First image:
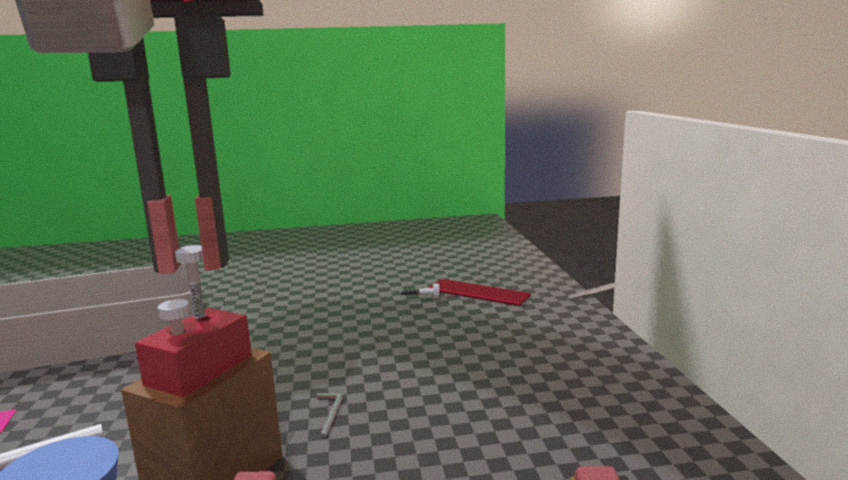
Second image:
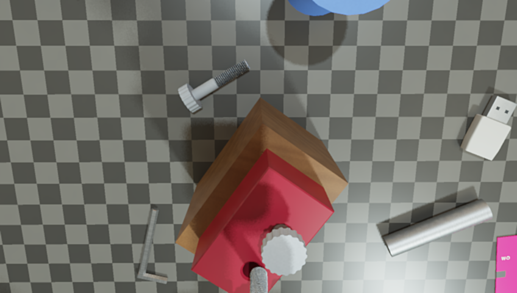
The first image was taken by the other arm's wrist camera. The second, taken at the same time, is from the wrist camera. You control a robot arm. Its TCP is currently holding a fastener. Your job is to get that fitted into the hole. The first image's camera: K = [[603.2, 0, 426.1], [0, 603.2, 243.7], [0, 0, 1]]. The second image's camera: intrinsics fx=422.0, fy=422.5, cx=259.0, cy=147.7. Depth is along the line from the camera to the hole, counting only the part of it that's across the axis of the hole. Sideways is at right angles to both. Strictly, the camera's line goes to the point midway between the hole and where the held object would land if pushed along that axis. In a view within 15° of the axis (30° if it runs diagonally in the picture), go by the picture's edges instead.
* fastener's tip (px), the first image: (199, 316)
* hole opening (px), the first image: (204, 318)
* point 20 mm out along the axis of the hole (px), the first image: (199, 282)
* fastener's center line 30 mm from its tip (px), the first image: (191, 262)
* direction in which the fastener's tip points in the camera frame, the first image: [0.03, 0.96, 0.29]
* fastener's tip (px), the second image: (258, 274)
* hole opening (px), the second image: (251, 271)
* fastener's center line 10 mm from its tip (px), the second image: (258, 290)
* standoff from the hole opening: 1.5 mm
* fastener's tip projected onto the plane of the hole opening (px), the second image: (258, 271)
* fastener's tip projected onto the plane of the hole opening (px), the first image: (199, 318)
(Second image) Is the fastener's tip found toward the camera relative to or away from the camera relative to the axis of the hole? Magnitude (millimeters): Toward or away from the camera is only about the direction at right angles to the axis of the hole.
away, 0.2 mm
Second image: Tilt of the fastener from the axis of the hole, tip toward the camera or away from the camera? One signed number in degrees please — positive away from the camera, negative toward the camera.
0.0
